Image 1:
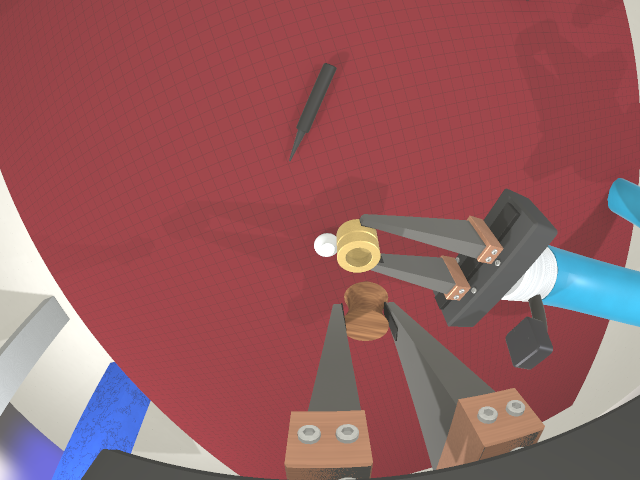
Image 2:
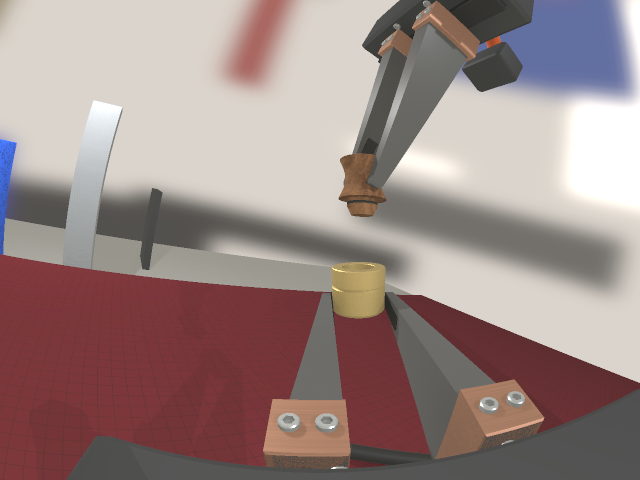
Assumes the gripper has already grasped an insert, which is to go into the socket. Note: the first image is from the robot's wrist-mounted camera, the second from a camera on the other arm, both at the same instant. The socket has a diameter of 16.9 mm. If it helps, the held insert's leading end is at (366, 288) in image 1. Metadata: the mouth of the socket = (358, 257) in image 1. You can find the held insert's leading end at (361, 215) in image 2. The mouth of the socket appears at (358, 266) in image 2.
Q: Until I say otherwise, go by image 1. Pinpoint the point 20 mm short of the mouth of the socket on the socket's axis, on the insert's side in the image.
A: (361, 281)
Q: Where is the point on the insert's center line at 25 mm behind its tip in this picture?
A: (364, 321)
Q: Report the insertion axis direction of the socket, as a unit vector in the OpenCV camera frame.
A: [0.03, -0.65, 0.76]
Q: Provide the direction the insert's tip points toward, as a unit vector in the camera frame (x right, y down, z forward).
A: [0.15, -0.55, 0.82]
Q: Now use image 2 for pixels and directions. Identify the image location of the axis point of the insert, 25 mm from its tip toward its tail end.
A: (363, 167)
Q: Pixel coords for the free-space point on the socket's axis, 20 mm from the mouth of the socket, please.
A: (358, 228)
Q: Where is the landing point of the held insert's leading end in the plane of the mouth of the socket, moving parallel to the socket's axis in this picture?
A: (362, 267)
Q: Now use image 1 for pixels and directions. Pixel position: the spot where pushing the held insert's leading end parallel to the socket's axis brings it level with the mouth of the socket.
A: (363, 257)
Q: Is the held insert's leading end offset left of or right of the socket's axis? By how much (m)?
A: Right, 0.0029 m
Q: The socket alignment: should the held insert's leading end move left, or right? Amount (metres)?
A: Left, 0.0029 m
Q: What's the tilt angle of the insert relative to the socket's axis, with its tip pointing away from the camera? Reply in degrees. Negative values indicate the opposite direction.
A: 7
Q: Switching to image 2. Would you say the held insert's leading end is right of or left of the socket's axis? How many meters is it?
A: Right, 0.0019 m
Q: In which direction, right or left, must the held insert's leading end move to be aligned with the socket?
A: Left
